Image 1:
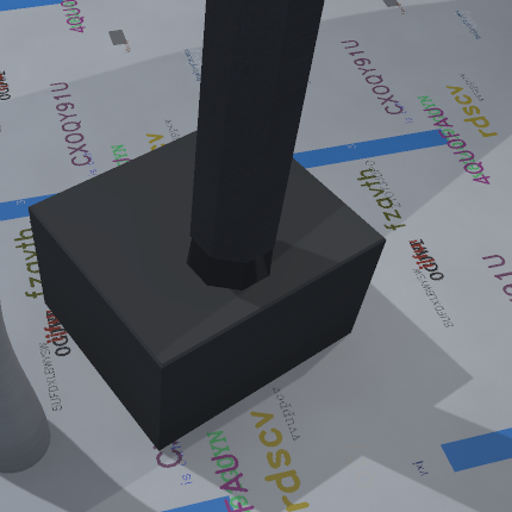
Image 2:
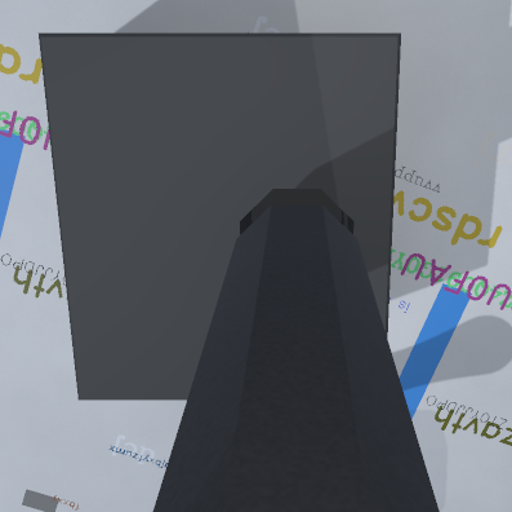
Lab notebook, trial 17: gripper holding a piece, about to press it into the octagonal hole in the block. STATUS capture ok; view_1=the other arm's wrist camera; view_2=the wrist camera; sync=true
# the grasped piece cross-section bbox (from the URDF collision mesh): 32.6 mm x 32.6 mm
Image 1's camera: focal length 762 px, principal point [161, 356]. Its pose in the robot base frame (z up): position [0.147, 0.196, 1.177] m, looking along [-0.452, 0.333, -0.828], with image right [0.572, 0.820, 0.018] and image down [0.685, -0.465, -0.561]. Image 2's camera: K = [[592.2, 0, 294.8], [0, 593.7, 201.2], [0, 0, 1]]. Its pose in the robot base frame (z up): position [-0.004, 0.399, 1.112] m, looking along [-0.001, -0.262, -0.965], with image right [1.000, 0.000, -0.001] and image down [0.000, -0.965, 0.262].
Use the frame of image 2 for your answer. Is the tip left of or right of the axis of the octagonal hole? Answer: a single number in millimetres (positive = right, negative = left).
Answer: 0.0
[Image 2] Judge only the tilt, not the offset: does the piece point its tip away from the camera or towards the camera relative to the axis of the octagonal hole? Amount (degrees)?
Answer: 0 degrees
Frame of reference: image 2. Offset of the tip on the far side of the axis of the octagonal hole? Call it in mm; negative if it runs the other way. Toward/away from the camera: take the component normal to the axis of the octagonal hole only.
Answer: -0.1
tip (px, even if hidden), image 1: [233, 231]
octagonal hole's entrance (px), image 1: [230, 256]
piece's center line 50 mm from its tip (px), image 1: [247, 127]
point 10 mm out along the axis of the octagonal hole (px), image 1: [232, 239]
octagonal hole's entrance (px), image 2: [296, 243]
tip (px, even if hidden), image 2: [296, 260]
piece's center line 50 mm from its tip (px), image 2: [296, 353]
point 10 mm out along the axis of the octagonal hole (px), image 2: [296, 255]
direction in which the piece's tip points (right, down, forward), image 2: [0.00, -0.26, 0.97]
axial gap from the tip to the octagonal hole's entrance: 14.3 mm
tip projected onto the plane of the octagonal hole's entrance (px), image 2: [296, 243]
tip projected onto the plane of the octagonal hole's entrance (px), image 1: [230, 256]
